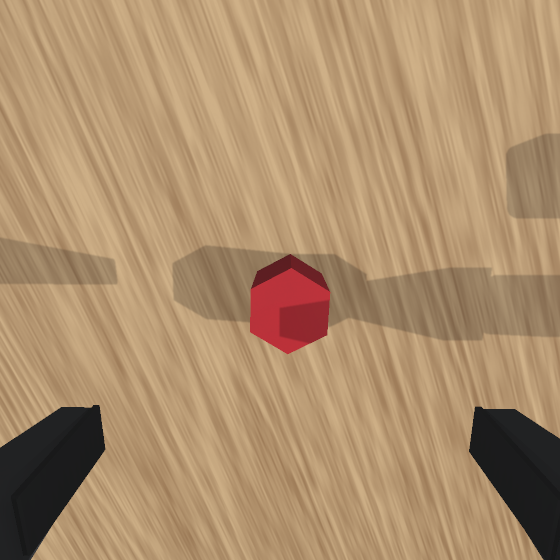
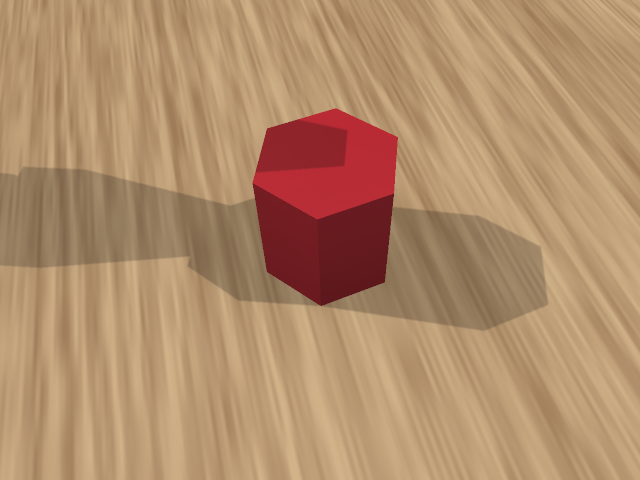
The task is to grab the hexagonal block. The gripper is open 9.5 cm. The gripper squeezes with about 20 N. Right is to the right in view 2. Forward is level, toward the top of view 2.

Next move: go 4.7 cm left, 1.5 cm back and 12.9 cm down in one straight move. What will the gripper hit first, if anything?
The hexagonal block
